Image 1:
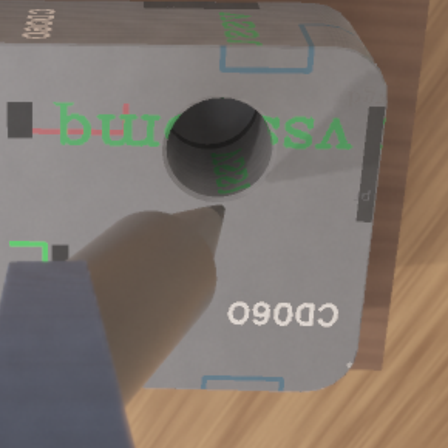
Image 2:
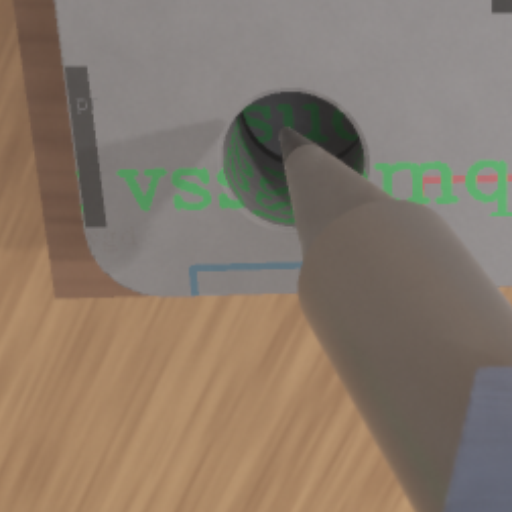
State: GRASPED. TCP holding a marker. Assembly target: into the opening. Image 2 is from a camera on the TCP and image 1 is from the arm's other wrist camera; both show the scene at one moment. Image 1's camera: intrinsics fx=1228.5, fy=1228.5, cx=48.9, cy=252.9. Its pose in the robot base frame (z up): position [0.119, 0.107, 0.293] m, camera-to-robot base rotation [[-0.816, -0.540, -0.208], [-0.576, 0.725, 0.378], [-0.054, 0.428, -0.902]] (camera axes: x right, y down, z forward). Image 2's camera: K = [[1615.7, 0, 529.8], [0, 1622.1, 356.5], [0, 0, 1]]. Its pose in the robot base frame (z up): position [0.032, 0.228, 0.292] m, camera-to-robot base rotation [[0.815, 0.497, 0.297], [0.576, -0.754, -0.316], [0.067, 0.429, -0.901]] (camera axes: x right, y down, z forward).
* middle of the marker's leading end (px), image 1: (220,209)
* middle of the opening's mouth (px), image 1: (219,149)
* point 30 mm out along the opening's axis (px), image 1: (233,215)
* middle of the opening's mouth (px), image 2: (293,162)
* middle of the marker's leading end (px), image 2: (286,133)
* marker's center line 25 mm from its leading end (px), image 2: (344,221)
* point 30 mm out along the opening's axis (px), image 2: (276,243)
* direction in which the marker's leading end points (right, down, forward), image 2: [-0.39, -0.51, 0.77]
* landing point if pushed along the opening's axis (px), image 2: (291,109)
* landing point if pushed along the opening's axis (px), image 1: (215,187)
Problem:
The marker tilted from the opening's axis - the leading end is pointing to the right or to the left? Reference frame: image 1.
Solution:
right
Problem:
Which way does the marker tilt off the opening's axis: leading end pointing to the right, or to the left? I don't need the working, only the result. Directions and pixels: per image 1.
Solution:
right
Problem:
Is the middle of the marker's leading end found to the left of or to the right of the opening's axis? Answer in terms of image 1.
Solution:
left
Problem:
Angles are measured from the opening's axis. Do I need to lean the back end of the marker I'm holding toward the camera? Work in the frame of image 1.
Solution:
No.
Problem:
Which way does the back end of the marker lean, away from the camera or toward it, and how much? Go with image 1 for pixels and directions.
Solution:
Toward the camera, 12 degrees.
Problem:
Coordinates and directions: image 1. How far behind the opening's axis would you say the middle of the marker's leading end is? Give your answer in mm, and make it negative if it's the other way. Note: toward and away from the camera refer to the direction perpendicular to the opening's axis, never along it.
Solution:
7.1
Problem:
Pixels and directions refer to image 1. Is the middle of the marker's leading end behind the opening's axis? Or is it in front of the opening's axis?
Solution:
behind
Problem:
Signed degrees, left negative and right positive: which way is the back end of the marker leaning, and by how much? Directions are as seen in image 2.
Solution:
+20°
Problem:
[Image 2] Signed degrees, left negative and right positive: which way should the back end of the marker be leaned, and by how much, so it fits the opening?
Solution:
-20°
